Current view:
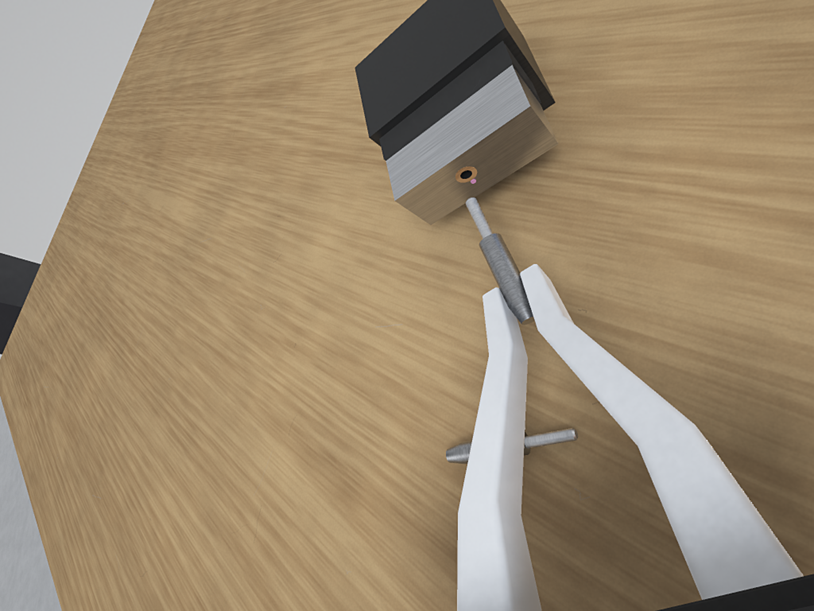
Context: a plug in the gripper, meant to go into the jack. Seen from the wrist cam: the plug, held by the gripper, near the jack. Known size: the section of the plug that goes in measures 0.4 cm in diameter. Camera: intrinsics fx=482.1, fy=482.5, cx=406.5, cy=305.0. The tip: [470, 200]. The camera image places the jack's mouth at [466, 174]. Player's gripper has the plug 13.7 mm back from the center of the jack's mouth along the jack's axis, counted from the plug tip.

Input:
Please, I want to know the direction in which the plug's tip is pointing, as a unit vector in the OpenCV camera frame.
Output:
[-0.32, -0.85, 0.42]

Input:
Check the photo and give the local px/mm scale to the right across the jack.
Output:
2.8

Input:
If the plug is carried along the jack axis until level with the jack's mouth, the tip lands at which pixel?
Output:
[461, 171]

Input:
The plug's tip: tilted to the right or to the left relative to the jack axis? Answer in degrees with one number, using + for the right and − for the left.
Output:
-7.2

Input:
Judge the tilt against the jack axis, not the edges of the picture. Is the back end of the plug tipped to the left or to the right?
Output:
right

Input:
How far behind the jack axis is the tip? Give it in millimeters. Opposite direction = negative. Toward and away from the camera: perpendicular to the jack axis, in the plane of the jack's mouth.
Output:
-3

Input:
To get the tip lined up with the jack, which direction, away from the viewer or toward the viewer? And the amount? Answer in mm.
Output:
3 mm away

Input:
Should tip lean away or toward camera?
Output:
away

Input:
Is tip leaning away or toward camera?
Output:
toward
